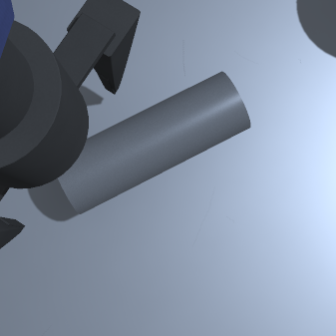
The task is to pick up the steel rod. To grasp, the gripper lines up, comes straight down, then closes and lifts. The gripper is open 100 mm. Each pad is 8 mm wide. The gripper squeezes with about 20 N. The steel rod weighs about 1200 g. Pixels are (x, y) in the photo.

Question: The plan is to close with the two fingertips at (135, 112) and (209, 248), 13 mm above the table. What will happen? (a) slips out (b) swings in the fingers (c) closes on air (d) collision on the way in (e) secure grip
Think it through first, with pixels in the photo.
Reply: Way in: clear.
The fingers overlap it by 28 mm from their tips.
Width at the pads: 40 mm
Once gripped, the pads press on it head-on.
Weight: about 1200 g
Center of mass: (152, 141), 1 mm horizontally from the middle of where it's gripped
The pads can hold that.
Answer: e
